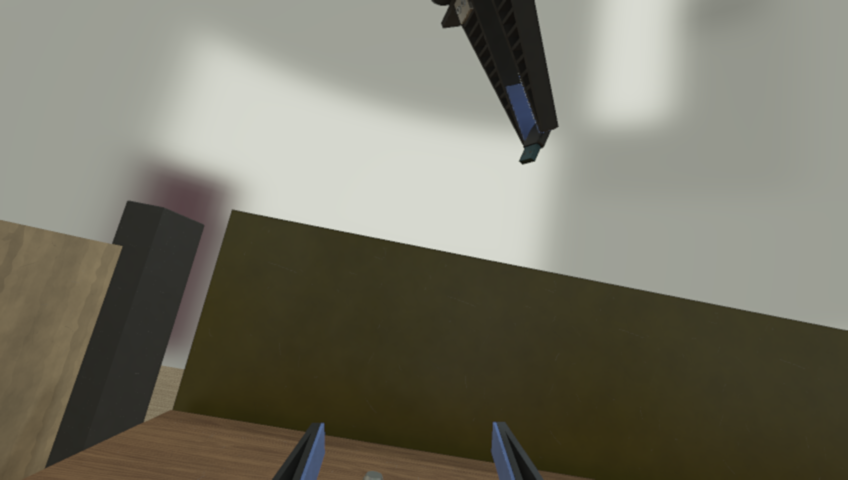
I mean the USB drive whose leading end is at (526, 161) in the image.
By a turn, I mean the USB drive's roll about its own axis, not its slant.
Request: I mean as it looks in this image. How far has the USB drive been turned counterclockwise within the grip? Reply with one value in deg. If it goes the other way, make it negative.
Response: -14
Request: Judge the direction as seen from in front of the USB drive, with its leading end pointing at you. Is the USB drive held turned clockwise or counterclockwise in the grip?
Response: Clockwise
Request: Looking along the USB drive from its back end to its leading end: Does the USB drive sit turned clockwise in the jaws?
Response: No
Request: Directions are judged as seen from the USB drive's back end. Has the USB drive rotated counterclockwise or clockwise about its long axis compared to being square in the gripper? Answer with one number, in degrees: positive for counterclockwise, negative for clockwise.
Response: 14
